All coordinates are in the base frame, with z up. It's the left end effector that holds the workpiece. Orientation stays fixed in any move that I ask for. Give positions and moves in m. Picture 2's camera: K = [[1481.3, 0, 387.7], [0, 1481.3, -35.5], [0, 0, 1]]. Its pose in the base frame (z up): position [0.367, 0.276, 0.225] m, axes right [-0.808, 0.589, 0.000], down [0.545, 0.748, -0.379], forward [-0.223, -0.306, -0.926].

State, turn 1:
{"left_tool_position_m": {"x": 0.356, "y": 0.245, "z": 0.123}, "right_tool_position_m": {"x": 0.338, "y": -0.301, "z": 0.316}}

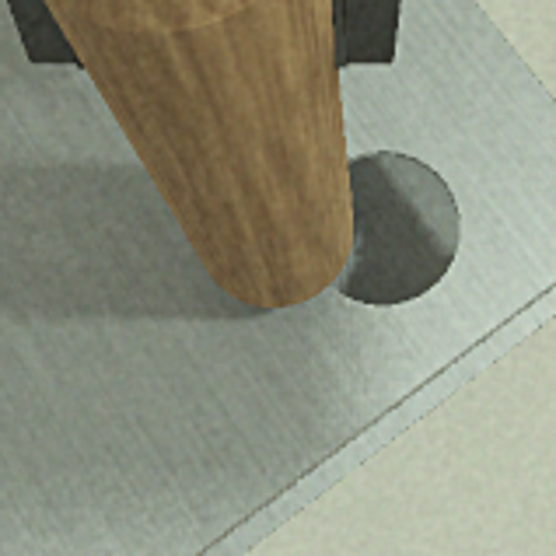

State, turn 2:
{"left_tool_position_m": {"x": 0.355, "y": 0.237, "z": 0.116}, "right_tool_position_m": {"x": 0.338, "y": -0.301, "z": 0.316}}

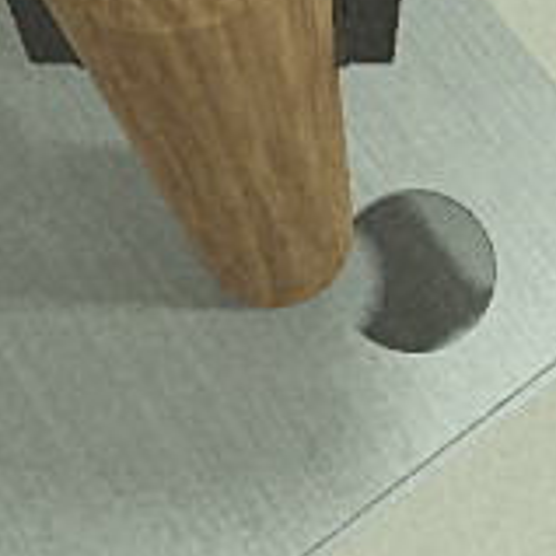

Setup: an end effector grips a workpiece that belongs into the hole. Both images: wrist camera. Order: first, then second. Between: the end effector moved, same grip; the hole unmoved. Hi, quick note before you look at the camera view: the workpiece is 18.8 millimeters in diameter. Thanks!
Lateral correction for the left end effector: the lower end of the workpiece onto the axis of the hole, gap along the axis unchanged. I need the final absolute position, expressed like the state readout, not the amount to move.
{"x": 0.344, "y": 0.250, "z": 0.116}
